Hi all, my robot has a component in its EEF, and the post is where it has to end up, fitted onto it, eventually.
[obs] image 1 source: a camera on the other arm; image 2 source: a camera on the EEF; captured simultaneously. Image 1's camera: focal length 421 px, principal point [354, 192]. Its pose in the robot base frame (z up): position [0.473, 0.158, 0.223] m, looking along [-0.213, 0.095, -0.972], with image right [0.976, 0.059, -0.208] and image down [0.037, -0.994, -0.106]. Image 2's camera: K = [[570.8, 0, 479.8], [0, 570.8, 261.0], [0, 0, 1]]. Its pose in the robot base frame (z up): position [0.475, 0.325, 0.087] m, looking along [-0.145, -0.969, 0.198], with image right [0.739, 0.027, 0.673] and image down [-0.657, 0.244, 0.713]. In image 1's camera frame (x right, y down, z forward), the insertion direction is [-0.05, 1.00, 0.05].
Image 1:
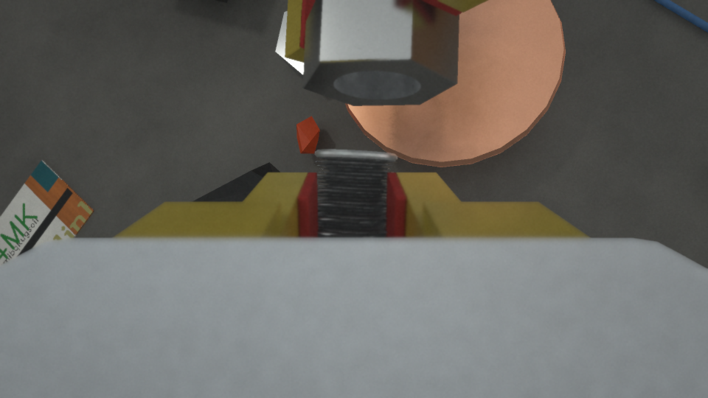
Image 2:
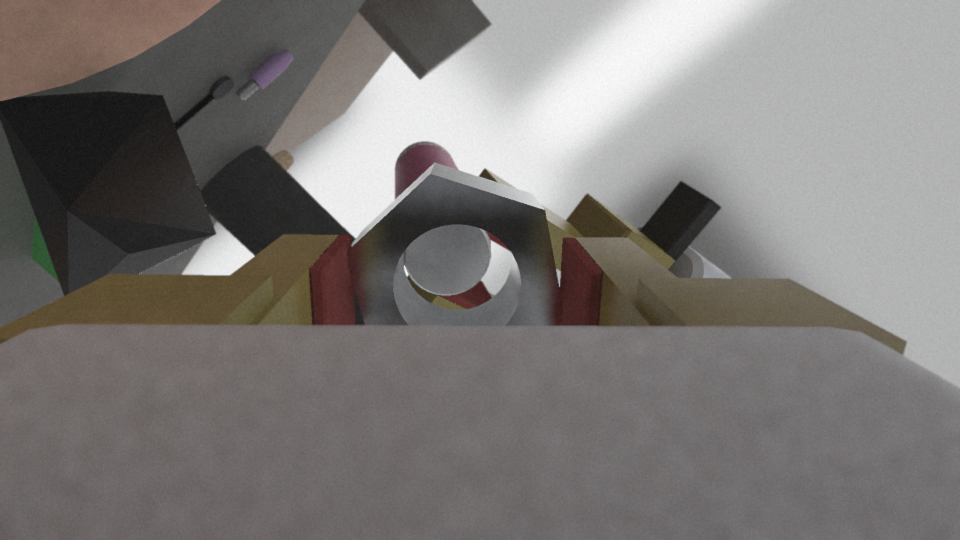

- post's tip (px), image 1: [356, 152]
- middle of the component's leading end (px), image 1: [376, 86]
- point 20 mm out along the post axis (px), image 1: [360, 79]
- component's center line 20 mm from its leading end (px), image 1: [379, 18]
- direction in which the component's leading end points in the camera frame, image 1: [-0.04, 1.00, -0.07]
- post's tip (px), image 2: [447, 255]
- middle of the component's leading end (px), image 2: [457, 259]
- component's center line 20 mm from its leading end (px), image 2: [457, 286]
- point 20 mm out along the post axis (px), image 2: [455, 283]
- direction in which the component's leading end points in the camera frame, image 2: [-0.04, -0.27, 0.96]
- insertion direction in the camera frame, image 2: [-0.14, -0.33, 0.94]
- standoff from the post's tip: 18.9 mm
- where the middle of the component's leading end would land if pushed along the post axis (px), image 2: [450, 235]
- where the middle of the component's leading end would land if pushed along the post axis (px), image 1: [373, 153]
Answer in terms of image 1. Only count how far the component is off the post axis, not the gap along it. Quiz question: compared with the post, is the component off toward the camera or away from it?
Away from it
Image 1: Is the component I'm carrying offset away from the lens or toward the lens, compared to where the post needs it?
It's offset away from the lens.
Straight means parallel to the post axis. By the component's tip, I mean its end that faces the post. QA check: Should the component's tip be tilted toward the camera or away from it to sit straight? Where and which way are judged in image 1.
The tip should be tilted 7° away from the camera.
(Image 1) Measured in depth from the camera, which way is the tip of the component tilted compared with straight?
Toward the camera
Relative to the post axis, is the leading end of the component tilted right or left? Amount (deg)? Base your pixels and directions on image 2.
right, 5°
